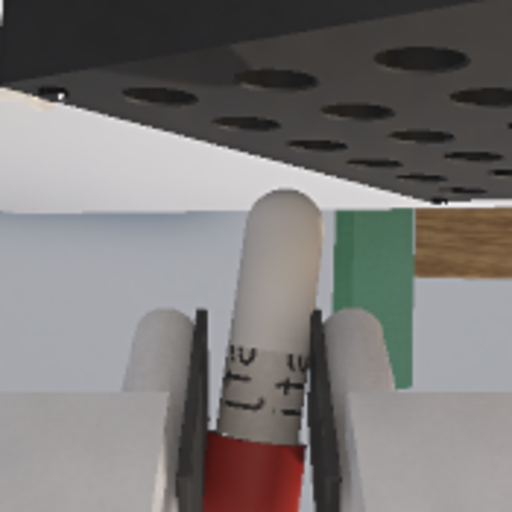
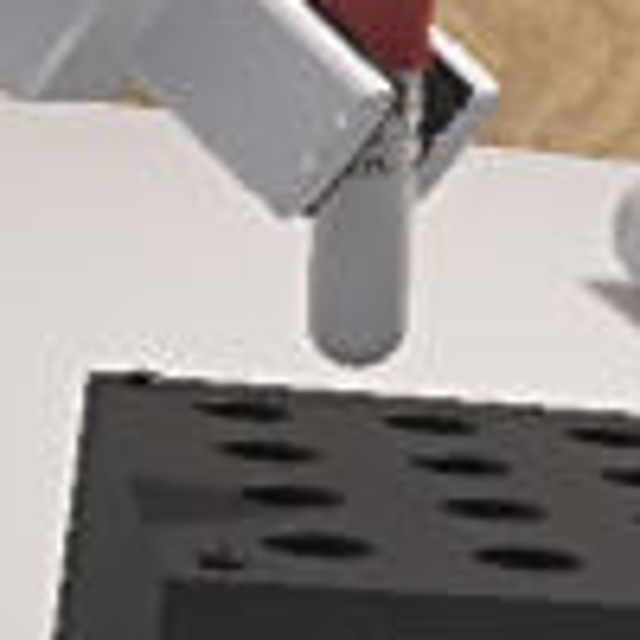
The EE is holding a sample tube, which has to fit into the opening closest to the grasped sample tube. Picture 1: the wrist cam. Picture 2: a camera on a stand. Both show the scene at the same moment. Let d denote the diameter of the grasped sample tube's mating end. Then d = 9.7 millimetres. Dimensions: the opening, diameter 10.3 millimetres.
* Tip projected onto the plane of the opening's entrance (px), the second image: (338, 499)
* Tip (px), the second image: (356, 367)
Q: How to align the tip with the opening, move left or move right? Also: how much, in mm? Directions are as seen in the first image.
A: 2.4 mm left
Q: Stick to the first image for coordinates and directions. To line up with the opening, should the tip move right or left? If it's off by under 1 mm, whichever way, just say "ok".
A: Left
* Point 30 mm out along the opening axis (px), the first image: (264, 330)
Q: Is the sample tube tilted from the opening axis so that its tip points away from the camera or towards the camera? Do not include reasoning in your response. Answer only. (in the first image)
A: Away
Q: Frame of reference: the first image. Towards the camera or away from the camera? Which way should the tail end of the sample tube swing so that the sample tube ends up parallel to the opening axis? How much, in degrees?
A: 3° away
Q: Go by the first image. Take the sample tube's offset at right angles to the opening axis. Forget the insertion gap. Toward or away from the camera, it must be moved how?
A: Toward the camera
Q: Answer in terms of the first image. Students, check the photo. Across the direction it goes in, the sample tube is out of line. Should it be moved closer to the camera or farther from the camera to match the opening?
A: Closer
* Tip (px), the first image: (289, 190)
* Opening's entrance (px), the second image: (289, 494)
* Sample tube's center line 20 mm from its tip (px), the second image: (364, 162)
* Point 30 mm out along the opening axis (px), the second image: (330, 186)
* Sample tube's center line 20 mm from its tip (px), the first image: (268, 354)
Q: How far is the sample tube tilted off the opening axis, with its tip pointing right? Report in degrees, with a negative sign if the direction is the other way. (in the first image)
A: 5
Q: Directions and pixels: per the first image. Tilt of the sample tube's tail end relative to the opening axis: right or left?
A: Left
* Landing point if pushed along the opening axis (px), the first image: (293, 89)
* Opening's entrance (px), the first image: (275, 81)
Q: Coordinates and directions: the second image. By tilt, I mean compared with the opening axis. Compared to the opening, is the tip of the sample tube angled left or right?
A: Right.
